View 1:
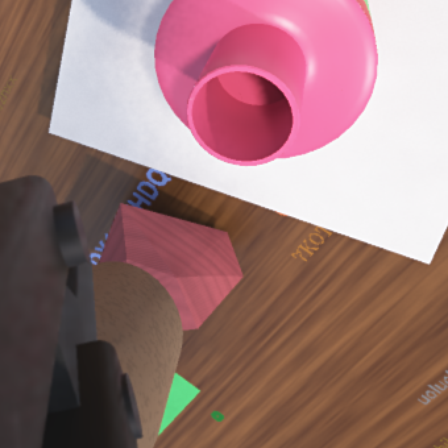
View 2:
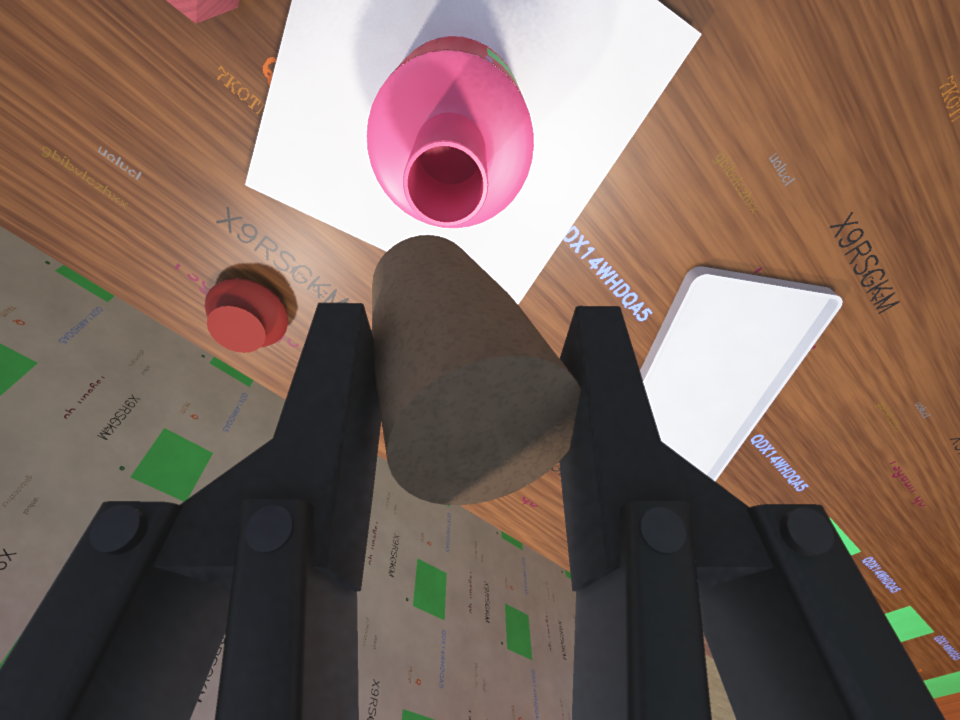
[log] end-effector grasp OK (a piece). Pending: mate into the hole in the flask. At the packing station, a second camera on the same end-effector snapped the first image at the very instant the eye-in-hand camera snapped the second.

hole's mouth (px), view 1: [240, 117]
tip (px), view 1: [121, 322]
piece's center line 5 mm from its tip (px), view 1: [111, 335]
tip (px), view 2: [424, 283]
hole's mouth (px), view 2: [445, 185]
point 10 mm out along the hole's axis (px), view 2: [444, 195]
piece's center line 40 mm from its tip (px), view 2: [483, 422]
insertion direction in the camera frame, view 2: [-0.01, -0.61, 0.79]
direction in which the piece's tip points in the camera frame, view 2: [-0.29, -0.59, 0.75]
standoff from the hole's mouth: 86.1 mm
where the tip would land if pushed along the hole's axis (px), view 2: [444, 159]
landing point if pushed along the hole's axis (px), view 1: [208, 121]
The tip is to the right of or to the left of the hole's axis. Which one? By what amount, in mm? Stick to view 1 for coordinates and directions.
left, 7.4 mm
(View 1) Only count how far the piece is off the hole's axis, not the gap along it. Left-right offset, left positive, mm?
7.4 mm
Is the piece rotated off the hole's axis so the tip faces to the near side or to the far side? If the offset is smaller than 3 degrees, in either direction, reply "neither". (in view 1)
far side
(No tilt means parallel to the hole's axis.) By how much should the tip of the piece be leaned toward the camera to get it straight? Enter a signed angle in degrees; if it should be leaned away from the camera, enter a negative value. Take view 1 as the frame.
14°
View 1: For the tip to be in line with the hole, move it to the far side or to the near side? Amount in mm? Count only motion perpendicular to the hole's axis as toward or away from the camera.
near side, 4.8 mm
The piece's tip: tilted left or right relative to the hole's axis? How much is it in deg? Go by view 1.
right, 8 degrees
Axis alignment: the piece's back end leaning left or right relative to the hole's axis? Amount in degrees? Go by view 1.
left, 8 degrees
